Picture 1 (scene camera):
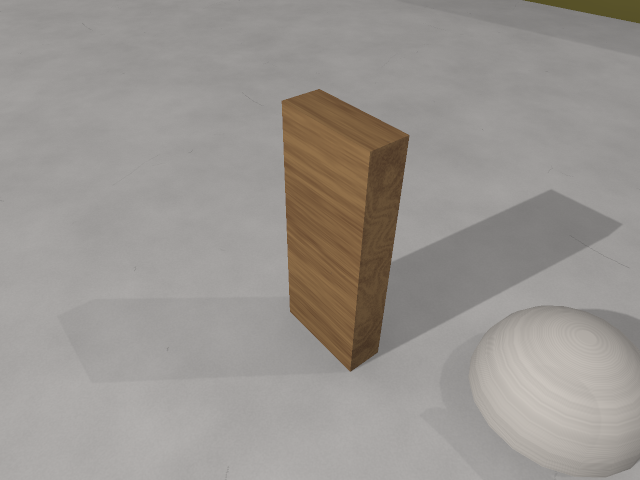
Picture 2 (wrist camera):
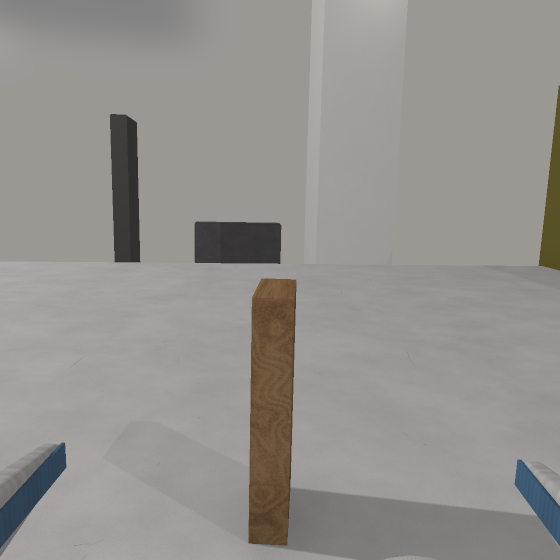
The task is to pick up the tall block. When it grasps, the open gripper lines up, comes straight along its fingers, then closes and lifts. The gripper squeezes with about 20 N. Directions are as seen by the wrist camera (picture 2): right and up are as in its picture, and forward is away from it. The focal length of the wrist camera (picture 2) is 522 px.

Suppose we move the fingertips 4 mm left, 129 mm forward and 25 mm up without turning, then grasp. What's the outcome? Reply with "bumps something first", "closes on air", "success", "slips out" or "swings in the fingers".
success
